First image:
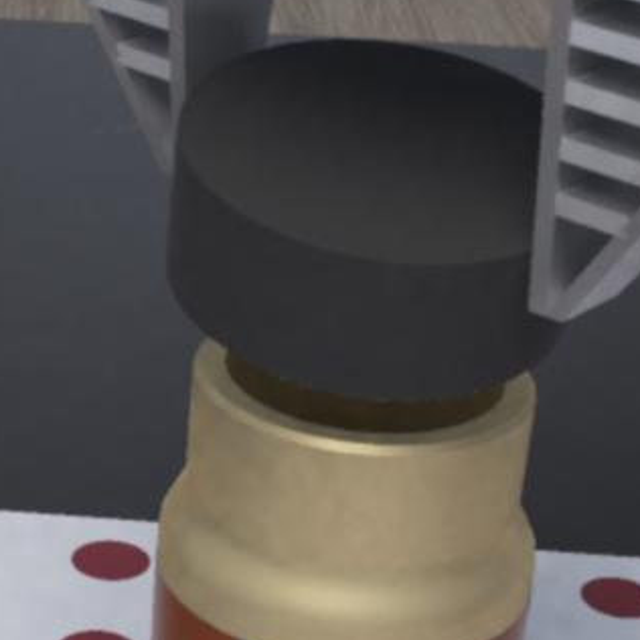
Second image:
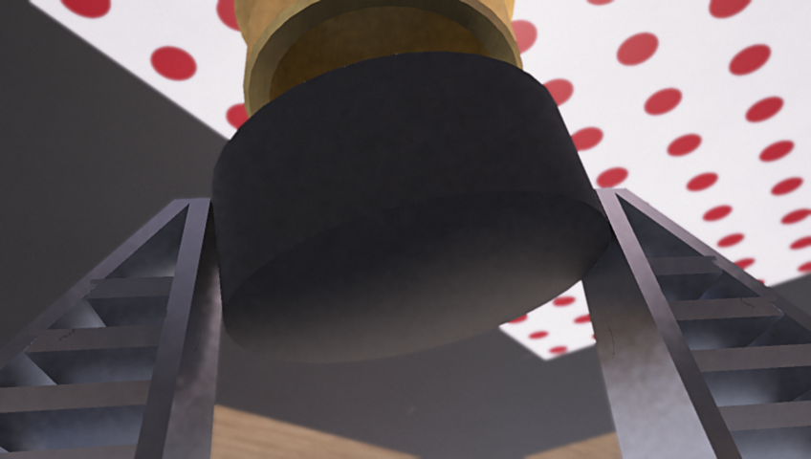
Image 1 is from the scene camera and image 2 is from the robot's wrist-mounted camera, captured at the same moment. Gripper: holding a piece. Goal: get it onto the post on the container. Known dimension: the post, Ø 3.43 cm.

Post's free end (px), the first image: (365, 368)
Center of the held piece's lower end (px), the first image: (367, 277)
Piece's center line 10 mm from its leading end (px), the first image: (382, 189)
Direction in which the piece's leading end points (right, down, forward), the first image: [-0.10, 0.75, 0.65]
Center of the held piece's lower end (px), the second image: (391, 176)
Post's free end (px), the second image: (386, 106)
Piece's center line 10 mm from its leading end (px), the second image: (411, 253)
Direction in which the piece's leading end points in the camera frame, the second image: [-0.22, -0.86, 0.46]
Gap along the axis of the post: 10.2 mm
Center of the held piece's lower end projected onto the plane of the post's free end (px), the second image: (385, 114)
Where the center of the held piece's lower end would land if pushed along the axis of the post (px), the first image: (357, 372)

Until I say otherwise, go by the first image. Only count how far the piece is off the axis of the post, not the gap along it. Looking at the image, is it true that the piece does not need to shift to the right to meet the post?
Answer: No

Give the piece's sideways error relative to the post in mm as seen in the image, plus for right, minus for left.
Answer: -0.7 mm

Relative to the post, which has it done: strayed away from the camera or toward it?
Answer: toward

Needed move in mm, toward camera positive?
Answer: -1.1 mm

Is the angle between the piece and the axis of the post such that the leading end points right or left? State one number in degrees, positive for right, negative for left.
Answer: -3

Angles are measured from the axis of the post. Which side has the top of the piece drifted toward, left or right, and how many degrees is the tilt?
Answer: Right, 3°

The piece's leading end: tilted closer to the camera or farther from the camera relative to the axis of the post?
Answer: Farther

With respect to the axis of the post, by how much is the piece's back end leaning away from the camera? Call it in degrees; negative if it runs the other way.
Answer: -11

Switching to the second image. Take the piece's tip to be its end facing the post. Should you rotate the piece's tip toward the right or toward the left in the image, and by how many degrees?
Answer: Toward the right, 8°

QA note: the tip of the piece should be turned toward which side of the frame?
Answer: Right
